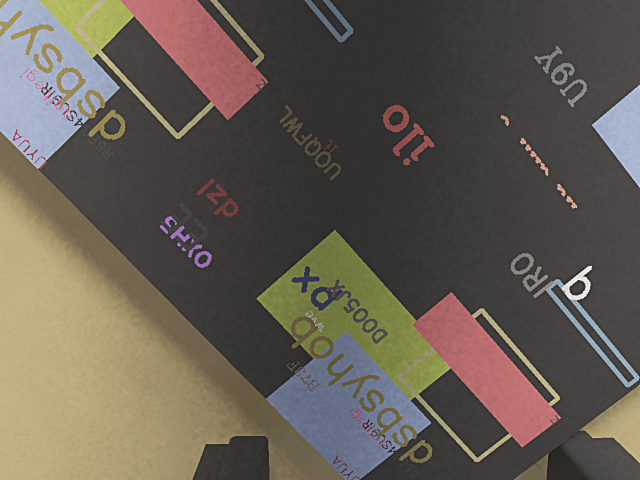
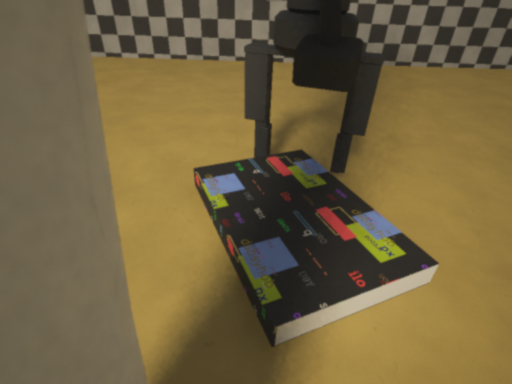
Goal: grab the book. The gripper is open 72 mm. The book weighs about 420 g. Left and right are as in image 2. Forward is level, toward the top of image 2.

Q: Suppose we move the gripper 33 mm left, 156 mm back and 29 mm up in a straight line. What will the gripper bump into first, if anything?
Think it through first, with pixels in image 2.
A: Path of the gripper's tip: [298, 163] to [281, 236]
Height above the table: 13 mm to 42 mm
After 4 mm, a finger hits the book at [265, 155].
Answer: The book
